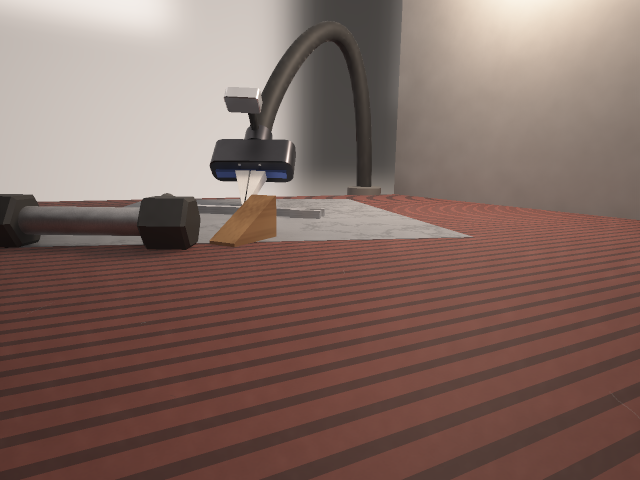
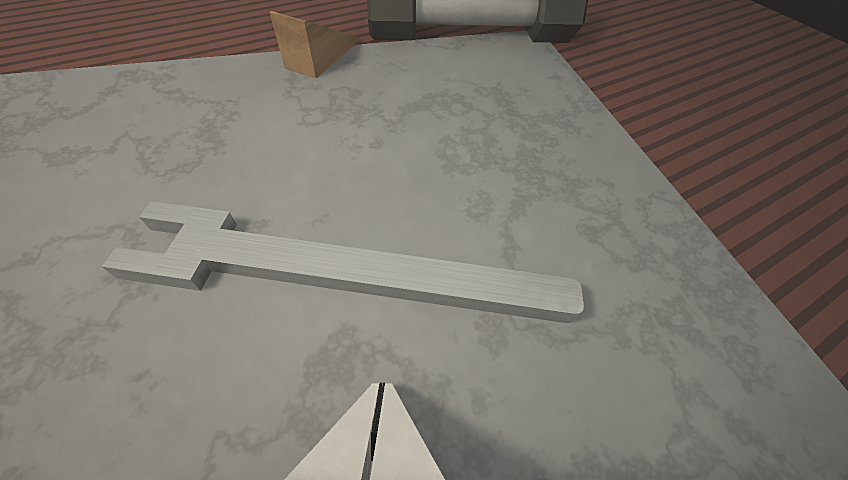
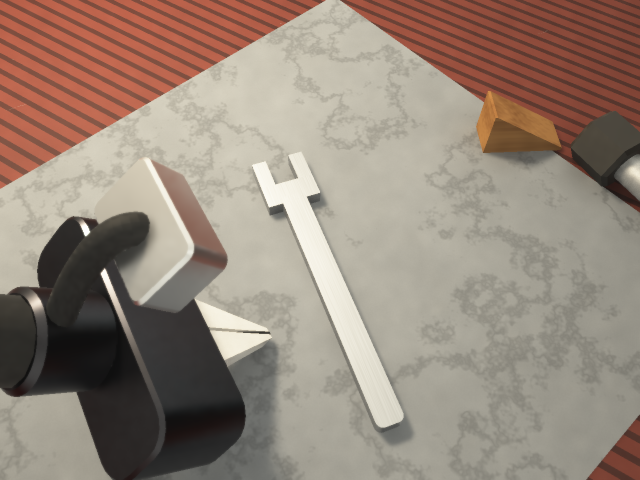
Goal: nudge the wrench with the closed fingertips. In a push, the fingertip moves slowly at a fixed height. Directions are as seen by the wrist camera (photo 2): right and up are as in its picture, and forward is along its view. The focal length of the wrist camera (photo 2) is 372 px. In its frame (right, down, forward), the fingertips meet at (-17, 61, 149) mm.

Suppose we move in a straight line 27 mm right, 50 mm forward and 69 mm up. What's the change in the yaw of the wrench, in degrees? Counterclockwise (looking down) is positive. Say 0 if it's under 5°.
23

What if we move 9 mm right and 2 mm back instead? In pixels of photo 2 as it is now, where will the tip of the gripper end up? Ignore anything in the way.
(404, 396)
